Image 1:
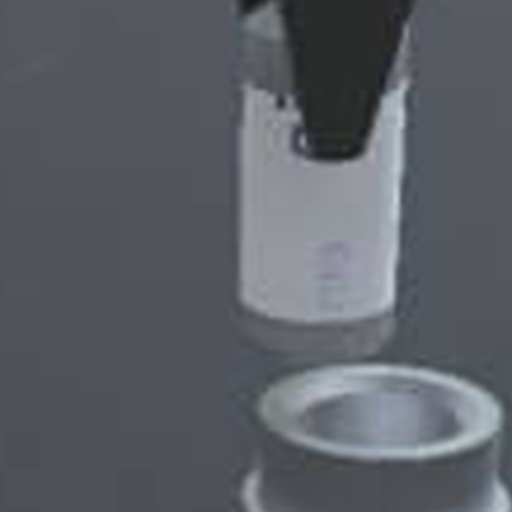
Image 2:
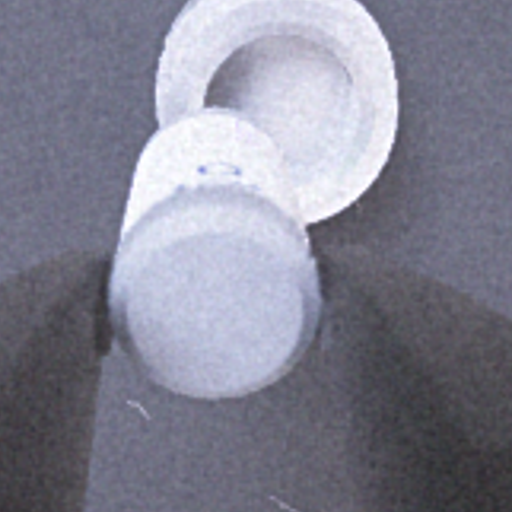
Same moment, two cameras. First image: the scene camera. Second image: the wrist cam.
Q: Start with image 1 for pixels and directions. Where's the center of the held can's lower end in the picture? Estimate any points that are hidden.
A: (314, 342)

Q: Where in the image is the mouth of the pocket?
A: (379, 409)

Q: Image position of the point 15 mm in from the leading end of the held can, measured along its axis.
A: (318, 237)

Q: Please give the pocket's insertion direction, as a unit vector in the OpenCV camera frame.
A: [0.00, 0.89, 0.47]

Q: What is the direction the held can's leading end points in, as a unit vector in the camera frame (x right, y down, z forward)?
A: [0.00, 0.89, 0.47]

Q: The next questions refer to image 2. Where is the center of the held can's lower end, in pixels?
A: (213, 178)

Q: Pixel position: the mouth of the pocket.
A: (281, 117)

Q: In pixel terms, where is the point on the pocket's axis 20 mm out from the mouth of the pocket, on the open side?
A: (292, 155)

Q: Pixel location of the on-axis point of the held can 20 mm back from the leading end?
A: (213, 227)

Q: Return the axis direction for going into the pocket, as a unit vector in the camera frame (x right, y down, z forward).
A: [-0.02, -0.41, 0.91]

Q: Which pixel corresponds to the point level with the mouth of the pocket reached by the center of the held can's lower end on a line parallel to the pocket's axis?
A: (212, 166)

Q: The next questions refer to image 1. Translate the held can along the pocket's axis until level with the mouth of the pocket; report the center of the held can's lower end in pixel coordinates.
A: (313, 386)

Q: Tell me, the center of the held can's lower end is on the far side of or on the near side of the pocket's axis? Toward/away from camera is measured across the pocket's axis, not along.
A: Far side

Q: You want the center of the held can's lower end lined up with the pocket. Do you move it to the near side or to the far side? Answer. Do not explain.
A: Near side
